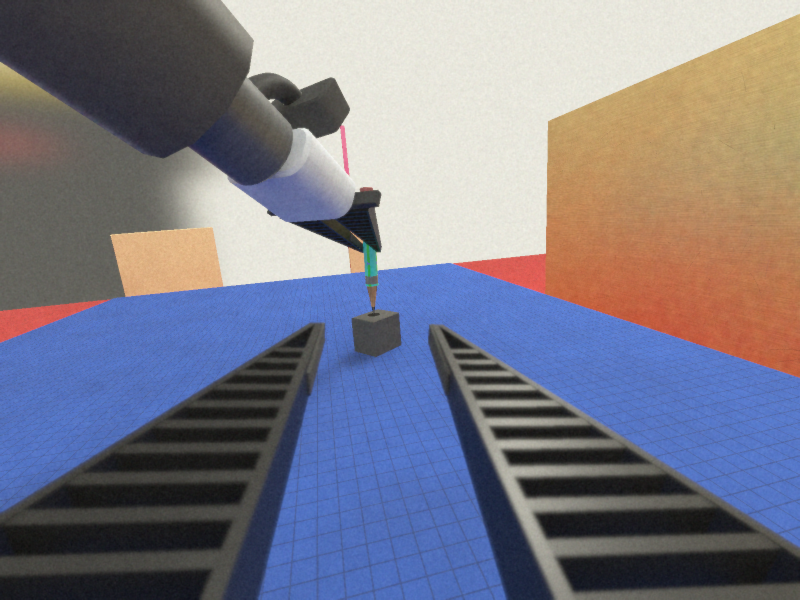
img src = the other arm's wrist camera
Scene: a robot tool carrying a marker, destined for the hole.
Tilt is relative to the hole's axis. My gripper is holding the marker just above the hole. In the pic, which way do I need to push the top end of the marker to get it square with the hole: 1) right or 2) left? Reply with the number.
2
